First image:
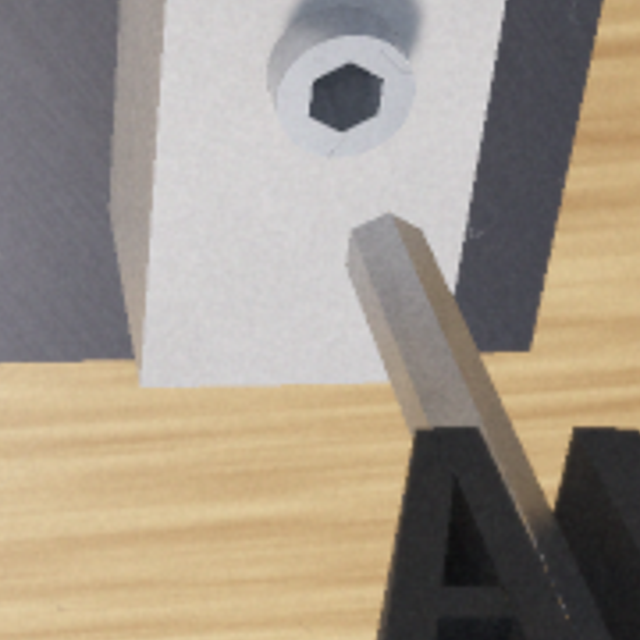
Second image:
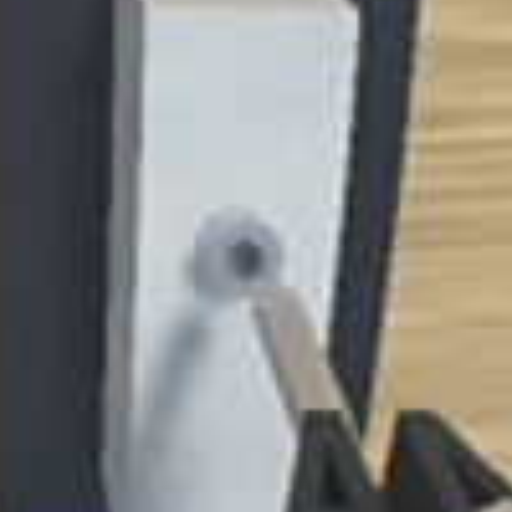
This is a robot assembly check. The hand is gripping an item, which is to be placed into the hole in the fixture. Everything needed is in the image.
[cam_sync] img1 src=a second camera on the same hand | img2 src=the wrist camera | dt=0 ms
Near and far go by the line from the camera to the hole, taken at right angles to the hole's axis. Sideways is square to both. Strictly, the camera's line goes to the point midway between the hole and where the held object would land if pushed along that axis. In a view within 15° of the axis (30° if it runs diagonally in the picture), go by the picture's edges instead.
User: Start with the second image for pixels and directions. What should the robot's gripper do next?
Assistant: Tilt the item's tail end 4 deg nearer to the camera, pivoting on its tip. Shift the item 1.3 mm to the left and 2.4 mm further from the camera. Then push it straight in.
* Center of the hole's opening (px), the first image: [345, 97]
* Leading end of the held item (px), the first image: [382, 245]
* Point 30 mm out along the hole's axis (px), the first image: [431, 325]
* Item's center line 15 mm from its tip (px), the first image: [429, 357]
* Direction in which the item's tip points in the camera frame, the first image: [0.01, -0.55, 0.84]
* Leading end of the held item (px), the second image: [273, 302]
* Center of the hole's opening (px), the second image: [243, 261]
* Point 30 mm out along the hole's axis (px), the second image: [298, 386]
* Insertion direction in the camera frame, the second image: [0.00, -0.52, 0.85]
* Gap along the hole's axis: 16.3 mm
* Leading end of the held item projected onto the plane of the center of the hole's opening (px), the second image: [245, 240]
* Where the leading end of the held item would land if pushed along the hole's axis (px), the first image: [340, 130]
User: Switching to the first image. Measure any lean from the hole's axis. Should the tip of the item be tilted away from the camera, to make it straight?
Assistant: No
